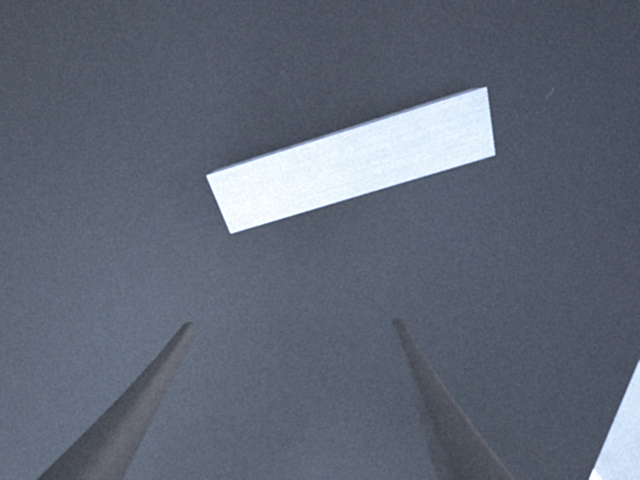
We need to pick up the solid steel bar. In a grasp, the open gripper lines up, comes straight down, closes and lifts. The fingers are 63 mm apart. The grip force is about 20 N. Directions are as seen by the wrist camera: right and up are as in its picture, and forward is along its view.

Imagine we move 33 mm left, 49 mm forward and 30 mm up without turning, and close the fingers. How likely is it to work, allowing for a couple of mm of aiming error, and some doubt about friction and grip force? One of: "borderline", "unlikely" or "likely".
unlikely
